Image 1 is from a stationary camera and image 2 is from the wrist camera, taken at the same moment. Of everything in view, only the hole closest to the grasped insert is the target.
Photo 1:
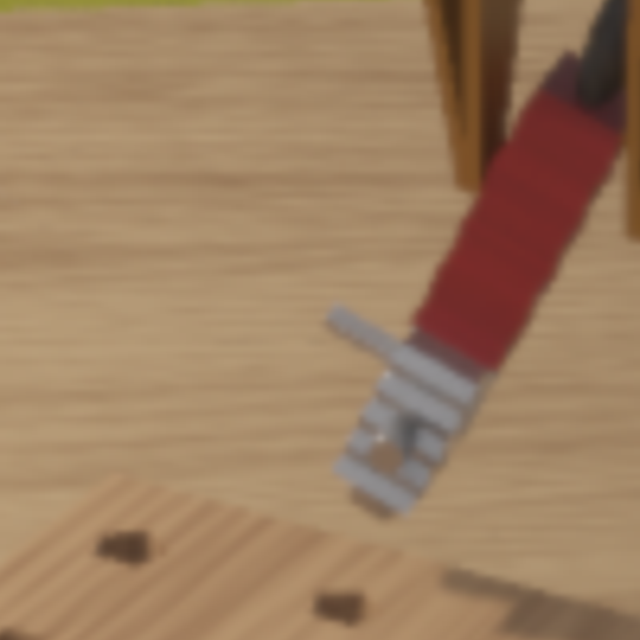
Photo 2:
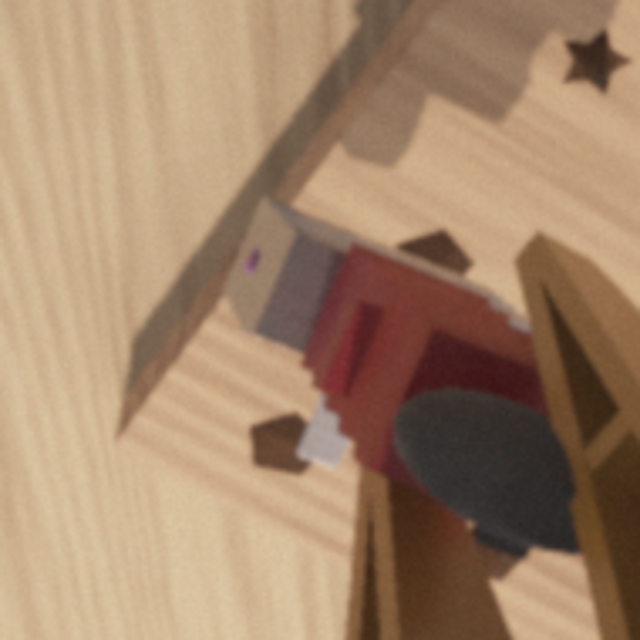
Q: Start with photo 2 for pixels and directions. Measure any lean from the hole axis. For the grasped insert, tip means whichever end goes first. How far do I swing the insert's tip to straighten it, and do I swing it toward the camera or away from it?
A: 20°, toward the camera
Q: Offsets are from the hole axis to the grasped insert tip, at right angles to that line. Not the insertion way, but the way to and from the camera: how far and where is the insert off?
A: 4 mm too close to the camera
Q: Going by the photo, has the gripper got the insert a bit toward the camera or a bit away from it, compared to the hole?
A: A bit toward the camera, 4 mm.
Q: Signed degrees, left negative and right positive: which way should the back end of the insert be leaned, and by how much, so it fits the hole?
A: -10°
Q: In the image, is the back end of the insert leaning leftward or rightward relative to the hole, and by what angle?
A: Rightward, 10°
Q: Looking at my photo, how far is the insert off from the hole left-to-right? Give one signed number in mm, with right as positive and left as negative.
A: -7 mm
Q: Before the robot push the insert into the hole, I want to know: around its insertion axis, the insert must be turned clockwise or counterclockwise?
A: Clockwise
